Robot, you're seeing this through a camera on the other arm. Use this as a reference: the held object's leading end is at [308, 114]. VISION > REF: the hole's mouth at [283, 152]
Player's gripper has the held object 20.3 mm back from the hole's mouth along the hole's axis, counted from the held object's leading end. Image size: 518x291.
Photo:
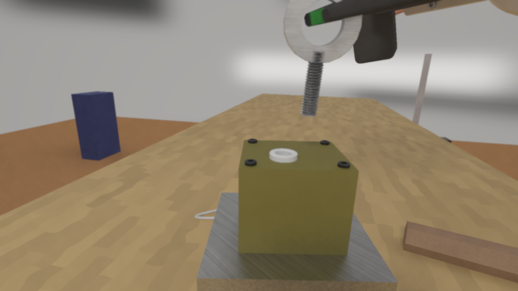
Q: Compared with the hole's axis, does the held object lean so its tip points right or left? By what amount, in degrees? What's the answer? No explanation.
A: left, 4 degrees
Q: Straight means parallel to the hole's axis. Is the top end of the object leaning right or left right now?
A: Right
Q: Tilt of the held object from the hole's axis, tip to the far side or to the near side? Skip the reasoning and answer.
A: far side
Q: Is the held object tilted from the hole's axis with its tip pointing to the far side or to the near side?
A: far side
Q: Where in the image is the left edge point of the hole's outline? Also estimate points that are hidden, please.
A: [275, 151]
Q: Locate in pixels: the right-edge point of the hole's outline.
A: [291, 153]
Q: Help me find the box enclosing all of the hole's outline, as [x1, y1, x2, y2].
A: [275, 149, 291, 155]
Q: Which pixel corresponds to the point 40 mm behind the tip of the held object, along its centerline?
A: [321, 27]
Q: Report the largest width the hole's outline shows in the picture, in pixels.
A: 17 px
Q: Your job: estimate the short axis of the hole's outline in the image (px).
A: 5 px
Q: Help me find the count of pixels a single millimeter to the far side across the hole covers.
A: 0.6
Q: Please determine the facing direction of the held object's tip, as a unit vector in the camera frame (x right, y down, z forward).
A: [-0.07, 0.92, 0.39]
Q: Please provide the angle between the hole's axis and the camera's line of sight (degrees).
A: 72 degrees
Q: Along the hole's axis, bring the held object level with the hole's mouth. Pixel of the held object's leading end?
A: [305, 153]
